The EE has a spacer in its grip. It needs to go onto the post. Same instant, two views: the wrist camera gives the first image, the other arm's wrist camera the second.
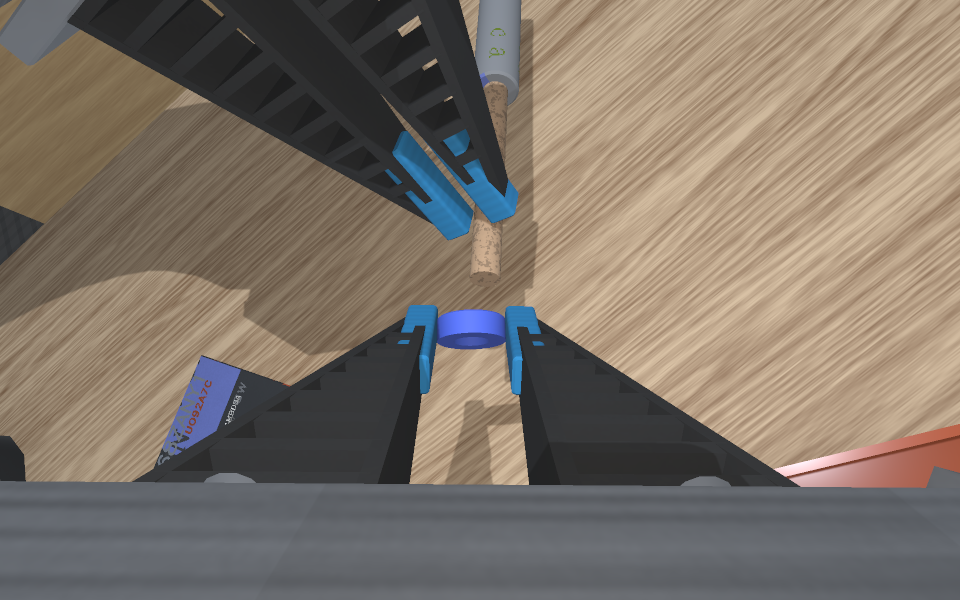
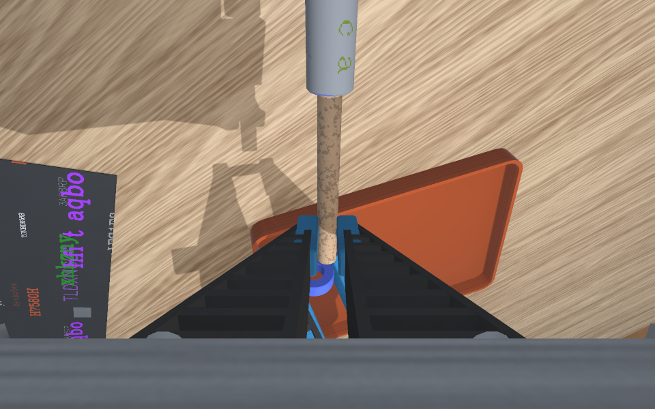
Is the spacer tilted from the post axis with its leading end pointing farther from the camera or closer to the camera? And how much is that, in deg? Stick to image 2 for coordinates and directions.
10° closer
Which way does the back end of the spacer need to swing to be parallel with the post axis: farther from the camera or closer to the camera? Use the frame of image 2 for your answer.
closer
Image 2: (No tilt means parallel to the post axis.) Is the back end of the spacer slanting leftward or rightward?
It slants leftward.
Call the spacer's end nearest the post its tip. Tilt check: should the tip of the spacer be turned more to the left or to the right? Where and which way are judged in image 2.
left
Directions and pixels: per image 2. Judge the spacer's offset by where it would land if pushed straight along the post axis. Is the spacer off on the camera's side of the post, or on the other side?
the other side
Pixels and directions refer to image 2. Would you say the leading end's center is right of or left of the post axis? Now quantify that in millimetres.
4.5 mm left
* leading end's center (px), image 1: [471, 319]
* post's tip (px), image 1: [484, 279]
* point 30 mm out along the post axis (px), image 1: [477, 415]
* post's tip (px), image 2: [326, 258]
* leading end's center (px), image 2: [314, 271]
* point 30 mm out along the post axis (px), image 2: [325, 317]
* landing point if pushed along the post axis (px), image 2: [314, 254]
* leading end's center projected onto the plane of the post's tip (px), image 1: [473, 287]
